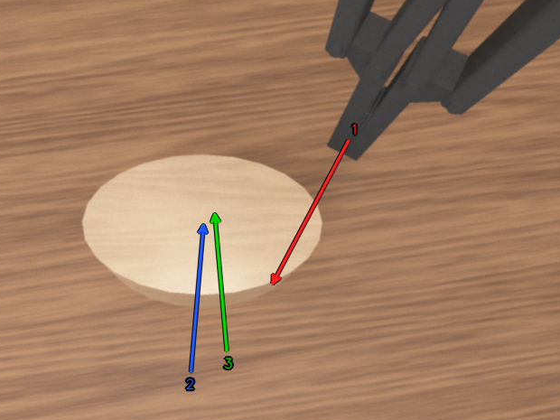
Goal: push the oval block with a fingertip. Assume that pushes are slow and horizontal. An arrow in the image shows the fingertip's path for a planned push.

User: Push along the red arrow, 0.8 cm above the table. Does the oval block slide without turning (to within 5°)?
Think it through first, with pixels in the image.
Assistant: The push goes from (348, 140) to (272, 282).
In the image, it goes mostly down.
The center of mass is at (202, 236). Projected to the push's height, it's at (202, 244).
The push's line passes right of the center of mass.
Pushing down, right of the center of mass, turns it clockwise.
Answer: No.
